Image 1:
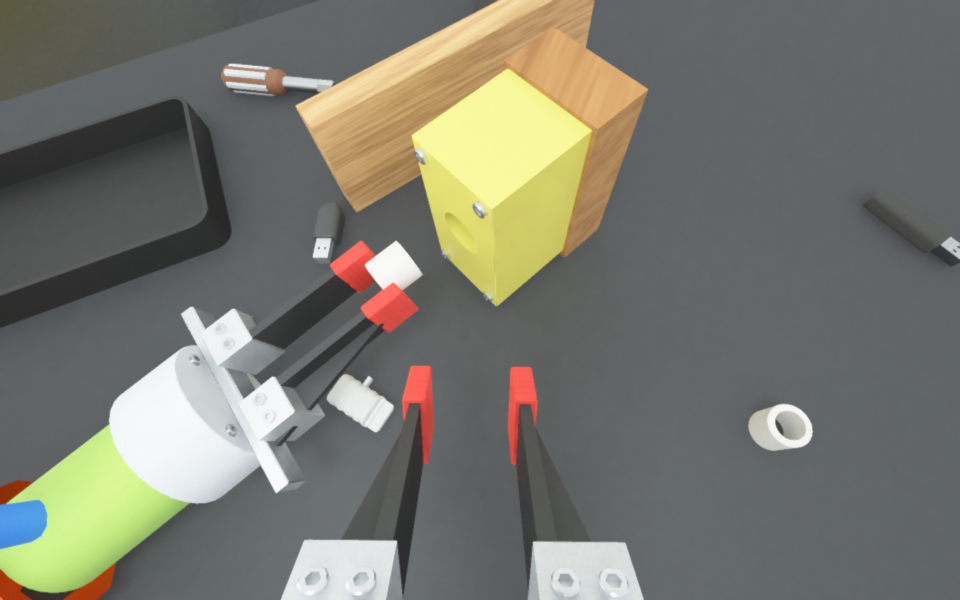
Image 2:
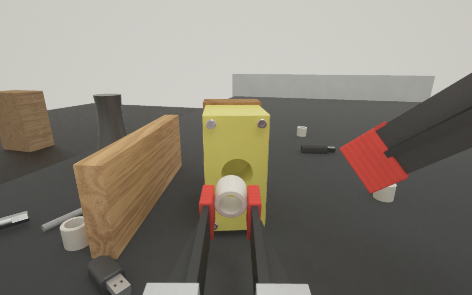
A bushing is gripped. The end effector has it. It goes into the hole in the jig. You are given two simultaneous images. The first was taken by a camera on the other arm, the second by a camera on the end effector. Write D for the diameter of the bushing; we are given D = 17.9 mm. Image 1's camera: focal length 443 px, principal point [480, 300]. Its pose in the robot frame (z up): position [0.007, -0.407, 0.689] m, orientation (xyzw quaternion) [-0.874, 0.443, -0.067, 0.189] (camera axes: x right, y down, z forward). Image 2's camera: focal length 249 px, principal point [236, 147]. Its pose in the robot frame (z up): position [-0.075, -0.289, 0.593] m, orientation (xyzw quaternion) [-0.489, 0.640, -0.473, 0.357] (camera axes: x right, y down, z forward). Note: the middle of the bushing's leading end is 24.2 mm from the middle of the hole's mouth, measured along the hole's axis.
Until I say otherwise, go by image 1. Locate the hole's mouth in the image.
[461, 233]
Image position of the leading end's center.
[409, 258]
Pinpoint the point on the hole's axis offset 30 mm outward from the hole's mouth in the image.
[406, 276]
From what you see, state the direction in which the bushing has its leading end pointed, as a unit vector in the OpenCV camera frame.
[0.78, -0.62, 0.11]
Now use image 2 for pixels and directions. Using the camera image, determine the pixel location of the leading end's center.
[231, 188]
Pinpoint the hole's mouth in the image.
[237, 173]
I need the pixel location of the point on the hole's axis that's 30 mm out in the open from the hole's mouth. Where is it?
[241, 194]
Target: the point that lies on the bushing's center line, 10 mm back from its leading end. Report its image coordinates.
[230, 197]
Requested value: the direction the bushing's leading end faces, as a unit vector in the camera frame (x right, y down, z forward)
[0.00, -0.39, 0.92]
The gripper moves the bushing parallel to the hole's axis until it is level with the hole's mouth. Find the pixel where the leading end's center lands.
[229, 172]
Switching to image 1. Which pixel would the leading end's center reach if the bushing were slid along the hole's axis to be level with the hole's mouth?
[453, 224]
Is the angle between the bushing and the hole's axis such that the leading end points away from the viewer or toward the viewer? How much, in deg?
toward, 7 degrees
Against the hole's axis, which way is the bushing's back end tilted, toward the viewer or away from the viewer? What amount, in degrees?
away, 7 degrees
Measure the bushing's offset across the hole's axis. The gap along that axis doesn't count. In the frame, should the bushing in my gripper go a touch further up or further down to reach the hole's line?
down
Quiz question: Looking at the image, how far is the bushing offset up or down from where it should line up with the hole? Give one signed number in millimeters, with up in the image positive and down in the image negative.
+5 mm
